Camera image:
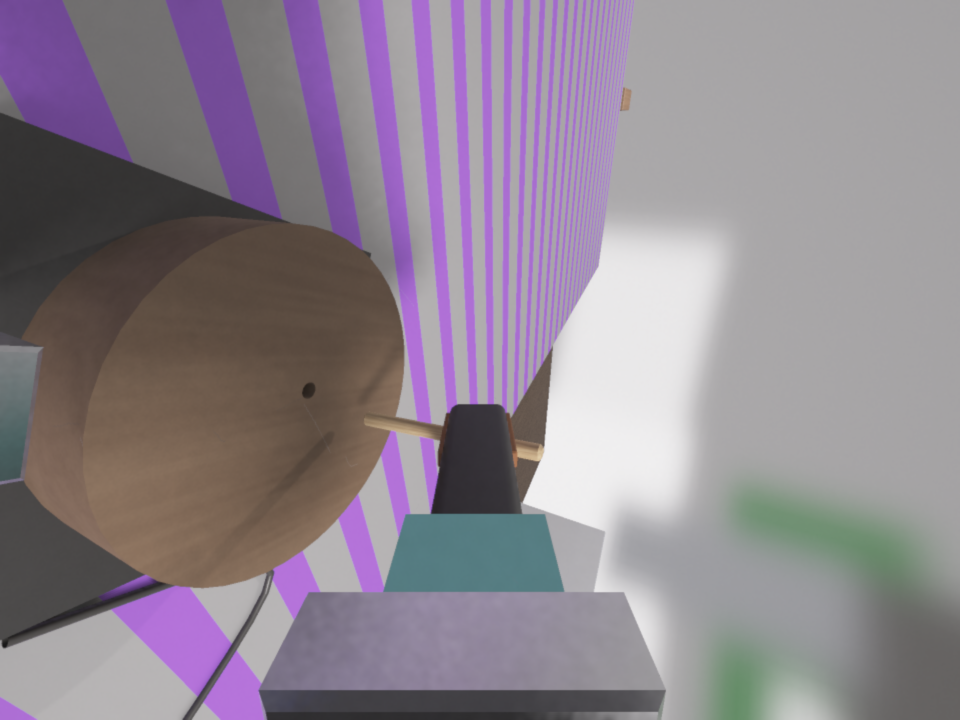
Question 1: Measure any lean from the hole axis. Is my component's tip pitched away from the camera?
Yes.

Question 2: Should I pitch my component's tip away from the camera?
No.

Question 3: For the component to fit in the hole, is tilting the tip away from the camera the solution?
No

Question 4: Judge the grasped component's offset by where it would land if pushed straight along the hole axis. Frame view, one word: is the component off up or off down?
down

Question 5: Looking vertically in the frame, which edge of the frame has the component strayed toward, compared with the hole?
The bottom edge

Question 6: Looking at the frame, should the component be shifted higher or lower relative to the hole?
Higher

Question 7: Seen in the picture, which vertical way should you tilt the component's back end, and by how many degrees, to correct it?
Down, 4.7°

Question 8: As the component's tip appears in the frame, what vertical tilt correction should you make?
Tip tilted up

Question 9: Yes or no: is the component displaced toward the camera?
No

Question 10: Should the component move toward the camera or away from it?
toward

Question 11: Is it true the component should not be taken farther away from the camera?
Yes
